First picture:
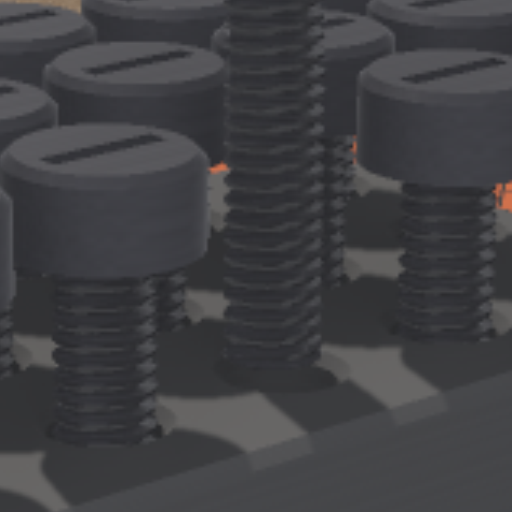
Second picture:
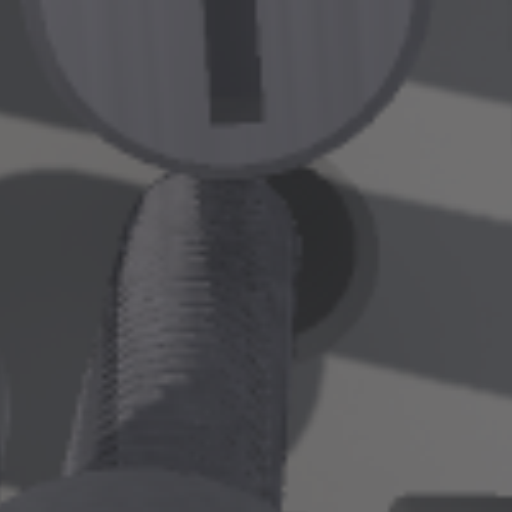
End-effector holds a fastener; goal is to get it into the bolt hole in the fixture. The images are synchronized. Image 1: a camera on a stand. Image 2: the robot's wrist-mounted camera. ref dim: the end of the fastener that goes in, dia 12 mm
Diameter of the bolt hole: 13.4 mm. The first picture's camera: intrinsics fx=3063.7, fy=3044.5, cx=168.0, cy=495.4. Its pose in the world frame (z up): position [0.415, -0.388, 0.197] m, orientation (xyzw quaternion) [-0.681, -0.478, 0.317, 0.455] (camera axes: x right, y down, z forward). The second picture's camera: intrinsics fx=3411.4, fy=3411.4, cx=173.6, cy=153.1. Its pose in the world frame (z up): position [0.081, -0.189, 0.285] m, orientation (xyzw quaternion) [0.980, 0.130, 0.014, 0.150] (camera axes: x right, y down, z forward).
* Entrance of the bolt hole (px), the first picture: (282, 369)
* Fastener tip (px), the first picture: (272, 357)
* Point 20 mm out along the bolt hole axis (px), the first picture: (285, 206)
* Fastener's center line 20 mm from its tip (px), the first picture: (273, 193)
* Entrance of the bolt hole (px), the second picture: (256, 256)
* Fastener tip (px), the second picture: (210, 245)
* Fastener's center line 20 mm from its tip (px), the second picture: (194, 346)
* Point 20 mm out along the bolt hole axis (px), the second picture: (260, 365)
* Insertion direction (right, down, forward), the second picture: [0.01, -0.30, 0.95]
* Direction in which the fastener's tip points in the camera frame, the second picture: [0.06, -0.28, 0.96]
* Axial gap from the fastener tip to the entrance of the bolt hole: 0 mm
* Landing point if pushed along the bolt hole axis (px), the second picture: (210, 243)
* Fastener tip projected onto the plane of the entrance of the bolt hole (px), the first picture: (272, 360)
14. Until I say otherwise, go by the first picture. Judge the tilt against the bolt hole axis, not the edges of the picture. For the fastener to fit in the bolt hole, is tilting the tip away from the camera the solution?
Yes
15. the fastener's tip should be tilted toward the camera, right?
no
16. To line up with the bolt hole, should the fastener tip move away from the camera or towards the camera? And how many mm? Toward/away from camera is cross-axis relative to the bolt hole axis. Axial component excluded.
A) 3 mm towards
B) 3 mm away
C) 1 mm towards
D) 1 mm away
A
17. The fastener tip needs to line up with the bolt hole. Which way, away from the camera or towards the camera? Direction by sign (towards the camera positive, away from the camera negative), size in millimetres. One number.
3
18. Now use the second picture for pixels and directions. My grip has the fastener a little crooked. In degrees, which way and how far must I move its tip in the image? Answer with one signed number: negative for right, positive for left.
3°
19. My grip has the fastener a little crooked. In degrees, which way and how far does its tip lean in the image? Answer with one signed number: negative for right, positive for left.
-3°
